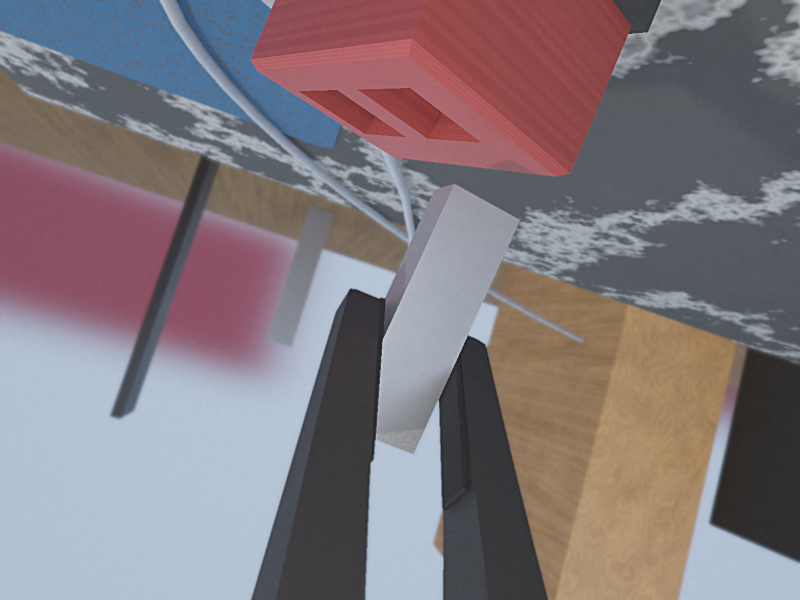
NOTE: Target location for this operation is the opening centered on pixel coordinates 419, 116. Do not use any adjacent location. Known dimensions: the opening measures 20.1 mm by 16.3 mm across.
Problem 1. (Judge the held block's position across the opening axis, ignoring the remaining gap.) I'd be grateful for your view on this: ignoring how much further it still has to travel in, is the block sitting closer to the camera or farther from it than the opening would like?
farther

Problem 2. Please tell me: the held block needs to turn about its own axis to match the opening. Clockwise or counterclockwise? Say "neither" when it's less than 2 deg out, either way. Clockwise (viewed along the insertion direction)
clockwise

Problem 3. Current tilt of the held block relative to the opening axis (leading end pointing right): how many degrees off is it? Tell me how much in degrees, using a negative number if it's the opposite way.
+2.1

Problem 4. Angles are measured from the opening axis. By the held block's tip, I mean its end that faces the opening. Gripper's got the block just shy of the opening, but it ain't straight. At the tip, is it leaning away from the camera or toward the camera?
Away
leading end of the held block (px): (476, 203)
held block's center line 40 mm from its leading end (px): (395, 381)
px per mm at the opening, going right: 5.2
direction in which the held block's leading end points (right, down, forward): [0.42, -0.91, 0.03]
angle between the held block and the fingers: 51.4 deg
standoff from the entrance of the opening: 10 mm
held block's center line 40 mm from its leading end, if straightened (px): (401, 383)
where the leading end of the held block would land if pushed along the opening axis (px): (494, 159)
